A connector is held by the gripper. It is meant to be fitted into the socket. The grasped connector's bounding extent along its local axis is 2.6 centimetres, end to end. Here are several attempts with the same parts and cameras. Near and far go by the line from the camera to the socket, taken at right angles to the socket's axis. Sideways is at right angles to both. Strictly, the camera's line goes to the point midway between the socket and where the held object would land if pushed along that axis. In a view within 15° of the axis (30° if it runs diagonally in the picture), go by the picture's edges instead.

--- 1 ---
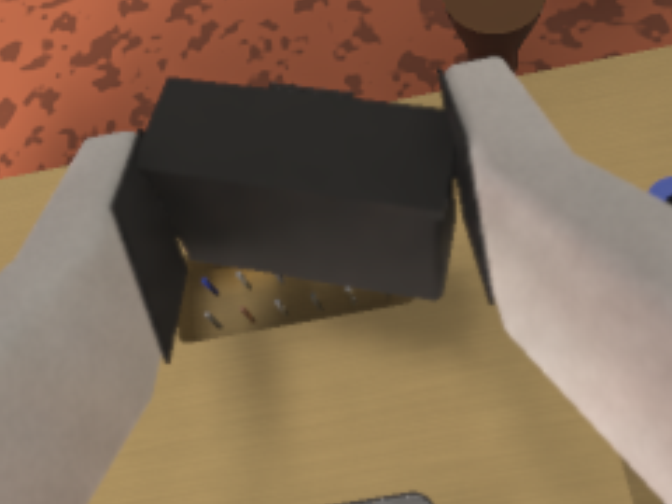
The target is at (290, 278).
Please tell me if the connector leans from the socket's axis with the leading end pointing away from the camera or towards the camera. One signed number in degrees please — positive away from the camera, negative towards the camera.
-8.2
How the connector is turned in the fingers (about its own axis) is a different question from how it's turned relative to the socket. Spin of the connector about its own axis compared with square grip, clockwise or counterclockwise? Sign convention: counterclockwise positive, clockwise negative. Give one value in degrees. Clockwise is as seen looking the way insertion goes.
-20.3
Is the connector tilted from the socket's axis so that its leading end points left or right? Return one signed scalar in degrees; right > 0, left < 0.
-5.7
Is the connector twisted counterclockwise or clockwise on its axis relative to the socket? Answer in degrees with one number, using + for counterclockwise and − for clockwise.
-20.5
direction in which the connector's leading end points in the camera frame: [0.13, 0.60, 0.79]

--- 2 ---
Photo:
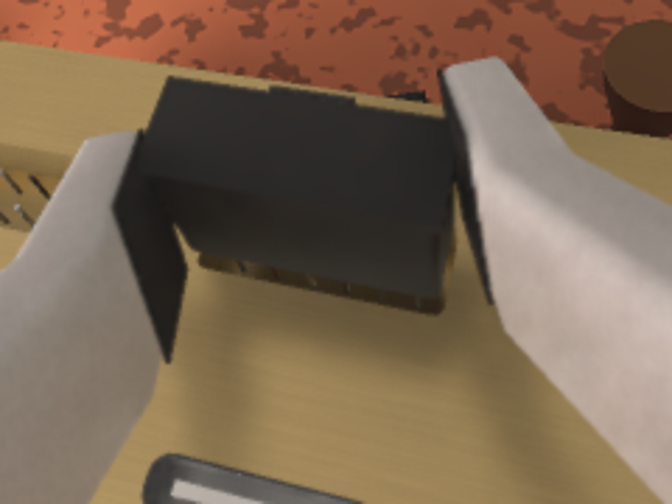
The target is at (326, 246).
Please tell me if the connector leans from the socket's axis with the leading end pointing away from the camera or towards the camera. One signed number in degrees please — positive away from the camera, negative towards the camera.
0.0
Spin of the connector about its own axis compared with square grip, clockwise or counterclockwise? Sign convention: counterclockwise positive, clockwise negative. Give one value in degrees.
-22.0
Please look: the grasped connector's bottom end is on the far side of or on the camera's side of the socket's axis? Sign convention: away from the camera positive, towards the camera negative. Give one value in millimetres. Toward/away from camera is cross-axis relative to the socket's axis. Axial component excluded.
-0.2
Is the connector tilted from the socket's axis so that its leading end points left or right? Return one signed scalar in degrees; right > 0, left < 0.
-0.1
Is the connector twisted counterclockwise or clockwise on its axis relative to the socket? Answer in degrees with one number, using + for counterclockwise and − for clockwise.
0.0
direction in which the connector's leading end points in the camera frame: [0.13, 0.53, 0.84]

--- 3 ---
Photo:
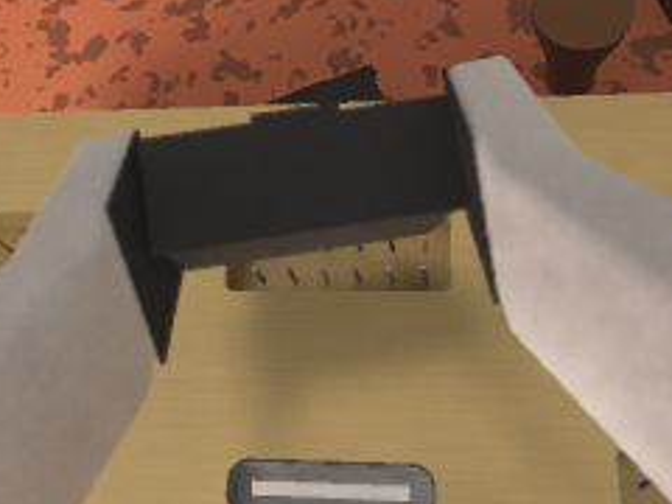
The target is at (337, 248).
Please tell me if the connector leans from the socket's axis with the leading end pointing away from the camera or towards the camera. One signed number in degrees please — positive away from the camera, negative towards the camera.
14.4
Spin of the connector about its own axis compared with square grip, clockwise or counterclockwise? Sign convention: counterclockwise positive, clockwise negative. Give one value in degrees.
-0.9
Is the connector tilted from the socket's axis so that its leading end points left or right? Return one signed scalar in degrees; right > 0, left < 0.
-4.9
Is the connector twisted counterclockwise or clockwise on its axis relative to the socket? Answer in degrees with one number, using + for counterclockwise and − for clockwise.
10.7
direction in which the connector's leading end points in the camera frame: [-0.02, 0.27, 0.96]

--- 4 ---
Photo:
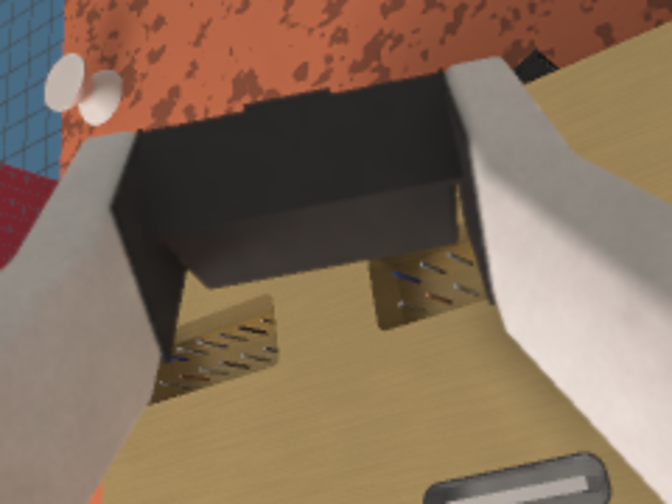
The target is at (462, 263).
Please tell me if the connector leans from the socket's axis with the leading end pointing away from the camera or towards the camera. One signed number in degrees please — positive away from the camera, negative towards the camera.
24.1
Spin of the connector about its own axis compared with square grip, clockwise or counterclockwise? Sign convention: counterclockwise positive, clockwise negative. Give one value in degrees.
0.0
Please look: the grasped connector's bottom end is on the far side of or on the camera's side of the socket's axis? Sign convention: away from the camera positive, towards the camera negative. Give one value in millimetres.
2.1
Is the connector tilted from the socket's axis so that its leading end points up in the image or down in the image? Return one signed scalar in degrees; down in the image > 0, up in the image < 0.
15.2
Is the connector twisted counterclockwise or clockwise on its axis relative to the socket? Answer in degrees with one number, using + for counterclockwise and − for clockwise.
0.5
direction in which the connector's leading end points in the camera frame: [0.16, 0.45, 0.88]

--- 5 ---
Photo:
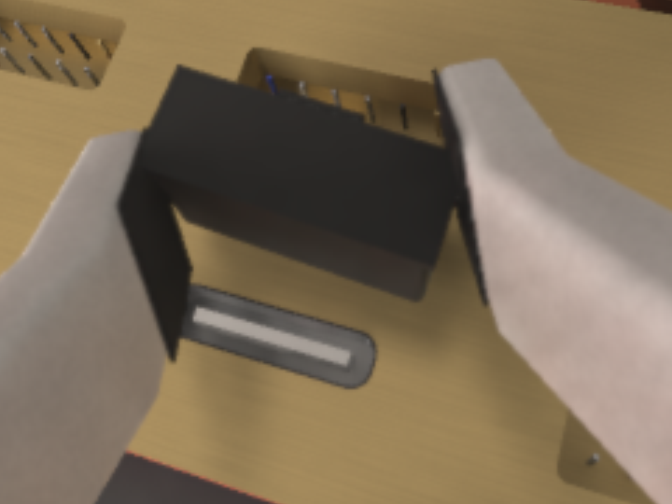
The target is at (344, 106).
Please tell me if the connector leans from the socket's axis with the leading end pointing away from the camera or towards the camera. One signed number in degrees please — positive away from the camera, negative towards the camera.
4.8
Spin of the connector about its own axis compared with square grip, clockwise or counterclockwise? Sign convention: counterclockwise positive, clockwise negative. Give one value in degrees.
-29.0
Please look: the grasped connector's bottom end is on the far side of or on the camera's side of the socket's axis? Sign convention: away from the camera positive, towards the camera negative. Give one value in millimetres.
-18.6
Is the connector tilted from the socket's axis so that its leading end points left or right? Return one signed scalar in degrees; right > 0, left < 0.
-3.5
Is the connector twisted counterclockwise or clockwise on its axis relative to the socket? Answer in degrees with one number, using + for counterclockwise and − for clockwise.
-2.8
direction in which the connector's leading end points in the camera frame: [0.08, 0.39, 0.92]
